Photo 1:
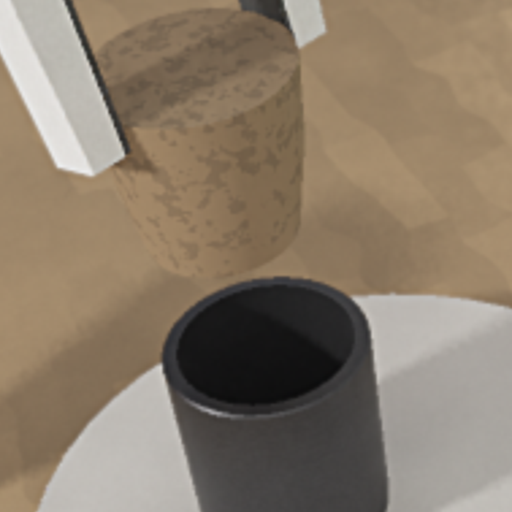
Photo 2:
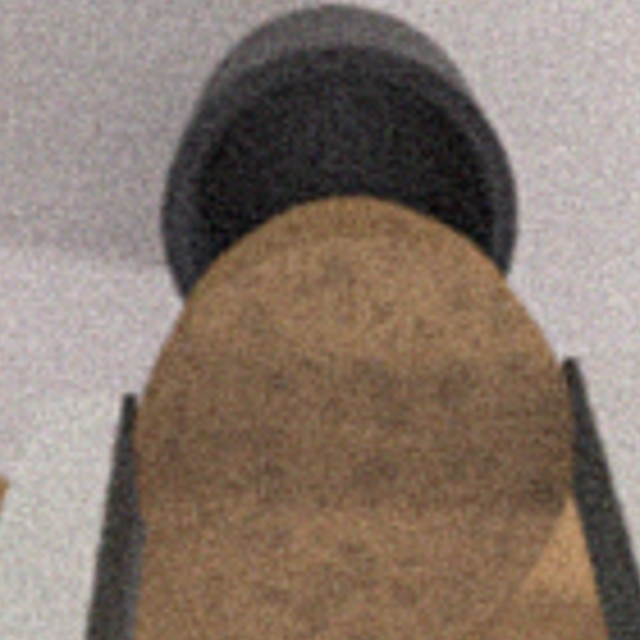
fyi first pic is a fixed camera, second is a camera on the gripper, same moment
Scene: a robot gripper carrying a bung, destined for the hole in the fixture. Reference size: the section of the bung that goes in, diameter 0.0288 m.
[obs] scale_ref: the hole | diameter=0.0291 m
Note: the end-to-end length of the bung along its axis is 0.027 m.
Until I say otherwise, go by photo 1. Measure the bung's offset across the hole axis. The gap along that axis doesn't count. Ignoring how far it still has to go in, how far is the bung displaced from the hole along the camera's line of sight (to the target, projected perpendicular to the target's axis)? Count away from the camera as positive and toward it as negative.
+4.4 mm
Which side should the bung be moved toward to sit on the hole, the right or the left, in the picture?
right
